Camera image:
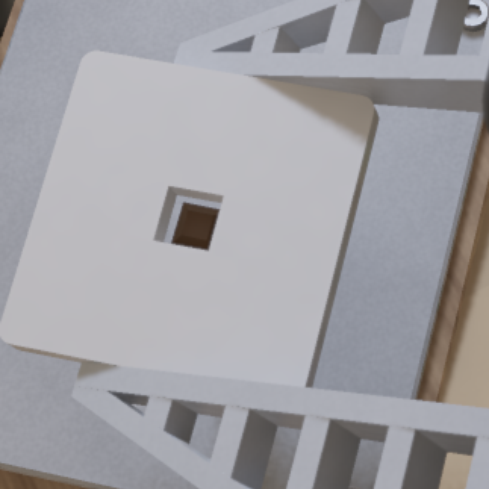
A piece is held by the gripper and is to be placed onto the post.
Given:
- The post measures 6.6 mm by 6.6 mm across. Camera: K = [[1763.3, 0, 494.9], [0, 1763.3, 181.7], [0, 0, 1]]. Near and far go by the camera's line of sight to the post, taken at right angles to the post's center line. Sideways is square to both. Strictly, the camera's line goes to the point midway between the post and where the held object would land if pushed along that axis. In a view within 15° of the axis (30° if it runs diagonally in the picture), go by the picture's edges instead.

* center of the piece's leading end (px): (196, 227)
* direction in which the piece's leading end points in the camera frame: [0.10, 0.32, 0.94]
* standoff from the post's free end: 2.3 mm
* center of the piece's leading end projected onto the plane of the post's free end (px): (199, 232)
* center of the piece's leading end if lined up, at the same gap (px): (194, 219)

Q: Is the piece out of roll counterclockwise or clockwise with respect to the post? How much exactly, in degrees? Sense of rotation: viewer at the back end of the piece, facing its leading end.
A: 0°

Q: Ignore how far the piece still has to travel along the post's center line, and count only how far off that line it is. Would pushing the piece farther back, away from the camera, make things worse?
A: No

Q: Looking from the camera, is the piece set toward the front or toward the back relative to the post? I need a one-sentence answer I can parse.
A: It is set toward the front.
